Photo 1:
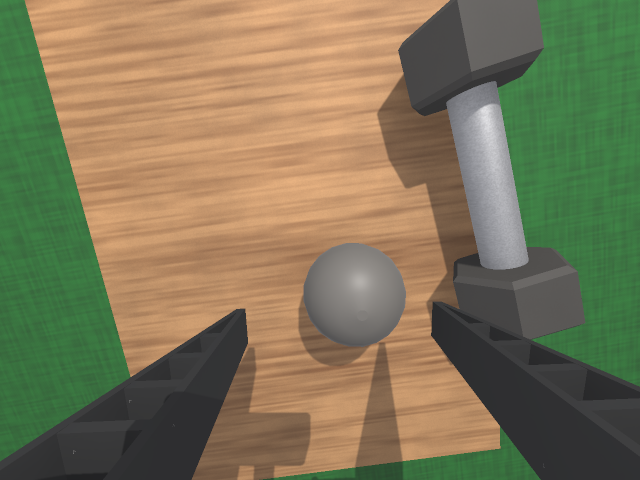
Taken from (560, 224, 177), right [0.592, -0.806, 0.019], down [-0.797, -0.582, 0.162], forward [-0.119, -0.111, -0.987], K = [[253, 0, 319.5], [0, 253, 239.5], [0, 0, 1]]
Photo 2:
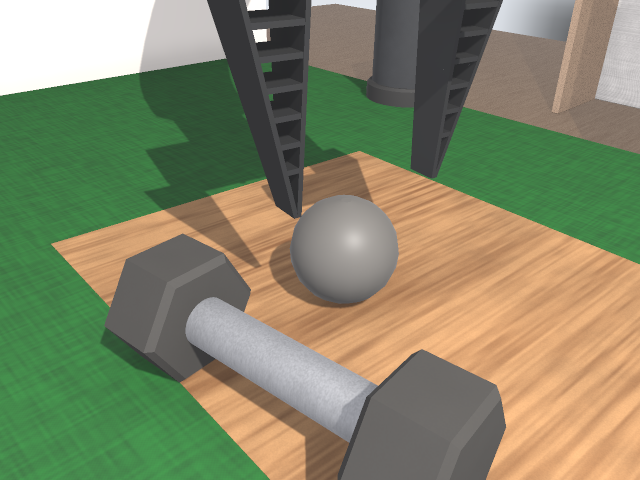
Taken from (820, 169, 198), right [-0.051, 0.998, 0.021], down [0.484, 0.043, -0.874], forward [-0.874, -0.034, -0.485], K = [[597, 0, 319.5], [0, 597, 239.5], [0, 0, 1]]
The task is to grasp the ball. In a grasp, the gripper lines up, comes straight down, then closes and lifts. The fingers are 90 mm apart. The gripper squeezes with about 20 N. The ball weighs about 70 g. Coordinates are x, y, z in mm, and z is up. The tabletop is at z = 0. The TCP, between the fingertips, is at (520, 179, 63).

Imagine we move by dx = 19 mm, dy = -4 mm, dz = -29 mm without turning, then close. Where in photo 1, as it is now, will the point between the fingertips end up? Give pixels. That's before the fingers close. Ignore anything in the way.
(359, 278)

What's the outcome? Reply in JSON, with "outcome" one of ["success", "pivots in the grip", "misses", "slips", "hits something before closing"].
{"outcome": "success"}

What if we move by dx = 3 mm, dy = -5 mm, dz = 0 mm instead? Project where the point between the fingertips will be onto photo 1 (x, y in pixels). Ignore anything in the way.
(351, 323)

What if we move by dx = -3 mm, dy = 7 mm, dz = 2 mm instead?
(325, 320)
